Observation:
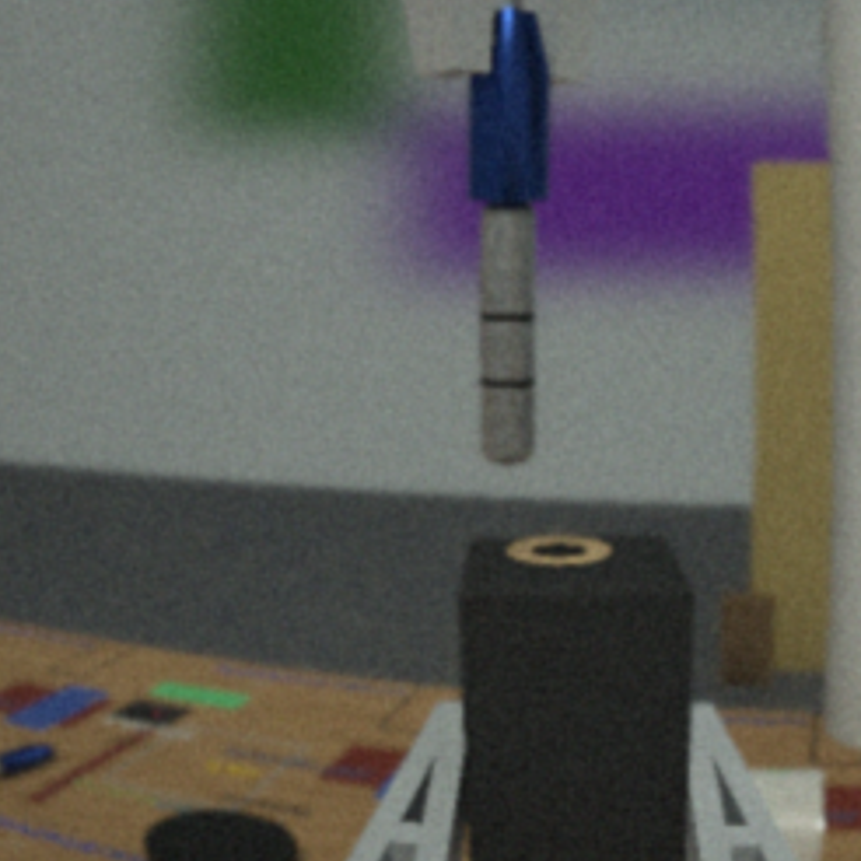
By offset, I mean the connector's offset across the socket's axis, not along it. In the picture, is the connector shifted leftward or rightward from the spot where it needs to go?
It's shifted leftward.
